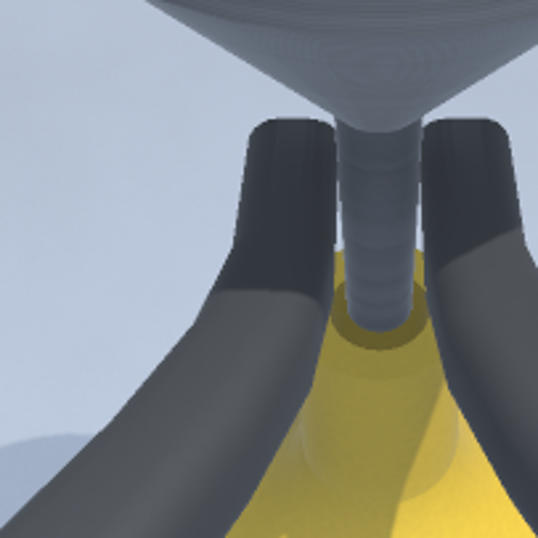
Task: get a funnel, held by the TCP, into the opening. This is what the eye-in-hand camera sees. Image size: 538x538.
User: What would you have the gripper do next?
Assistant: It's lined up and straight, so push it straight in.
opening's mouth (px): [379, 308]
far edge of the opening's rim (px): [379, 268]
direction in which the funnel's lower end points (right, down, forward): [0.00, 0.79, 0.61]
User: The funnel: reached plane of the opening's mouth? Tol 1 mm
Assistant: yes
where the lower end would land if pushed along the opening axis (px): [379, 308]
